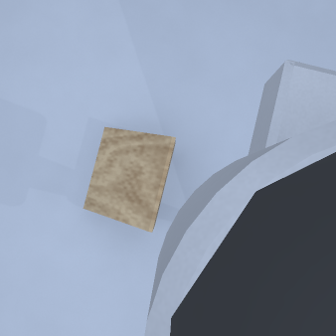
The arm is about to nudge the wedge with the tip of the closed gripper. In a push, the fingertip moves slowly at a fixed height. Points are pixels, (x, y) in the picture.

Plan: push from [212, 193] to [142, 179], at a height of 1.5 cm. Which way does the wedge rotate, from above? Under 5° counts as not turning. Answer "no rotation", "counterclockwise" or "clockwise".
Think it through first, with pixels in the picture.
In the picture, it goes mostly left.
The center of mass is at [138, 178].
The push's line passes through the center of mass.
Pushing left, through the center of mass, slides it with almost no turn.
Answer: no rotation
